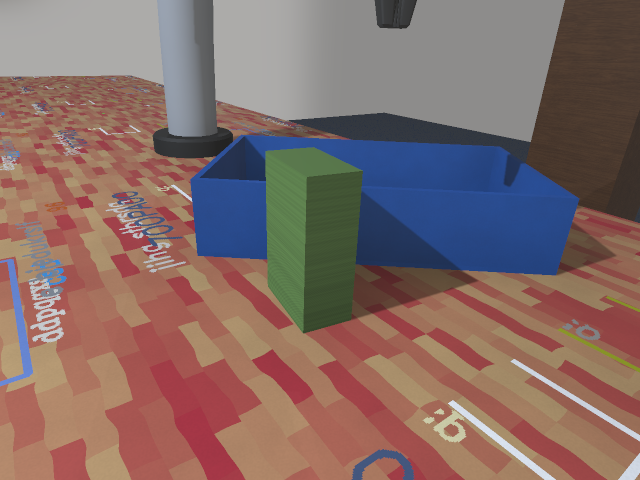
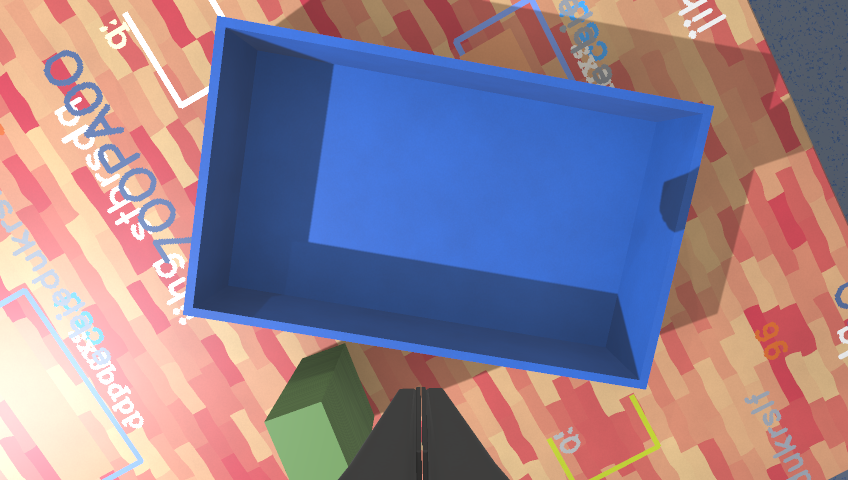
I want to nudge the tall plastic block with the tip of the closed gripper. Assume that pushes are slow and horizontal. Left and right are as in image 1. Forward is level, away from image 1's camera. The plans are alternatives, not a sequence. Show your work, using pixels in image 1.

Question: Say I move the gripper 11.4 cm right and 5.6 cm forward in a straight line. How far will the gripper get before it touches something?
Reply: Path of the gripper's tip: [392, 28] to [562, 38]
Height above the table: 12.7 cm to 12.7 cm
Nothing is in the way.
Answer: All the way

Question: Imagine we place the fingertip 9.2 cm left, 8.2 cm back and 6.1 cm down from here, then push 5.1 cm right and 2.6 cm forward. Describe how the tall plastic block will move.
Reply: Center of mass: [308, 236]
Path: [167, 191] to [303, 176]
The push is 6.6 cm up, and the edge of the base is 1.3 cm past the center of mass.
Tipping takes table friction over about 0.2, and most tables have more.
Answer: It starts to tip over.
